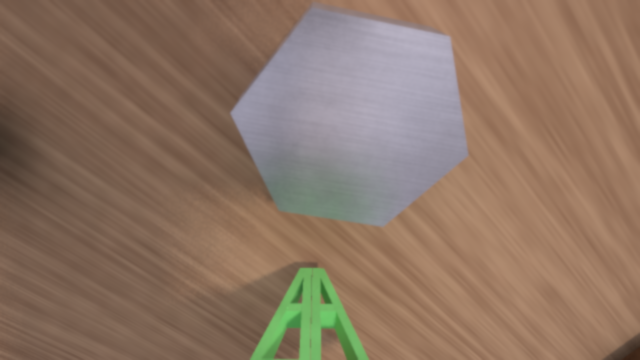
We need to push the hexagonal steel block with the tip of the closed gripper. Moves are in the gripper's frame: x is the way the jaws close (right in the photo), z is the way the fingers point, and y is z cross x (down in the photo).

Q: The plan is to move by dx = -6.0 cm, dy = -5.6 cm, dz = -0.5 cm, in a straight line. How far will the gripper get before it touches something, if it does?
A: All the way

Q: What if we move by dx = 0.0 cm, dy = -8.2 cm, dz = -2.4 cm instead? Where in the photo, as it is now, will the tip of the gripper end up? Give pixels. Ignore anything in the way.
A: [316, 66]

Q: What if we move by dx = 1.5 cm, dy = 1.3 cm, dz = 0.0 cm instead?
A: [348, 297]
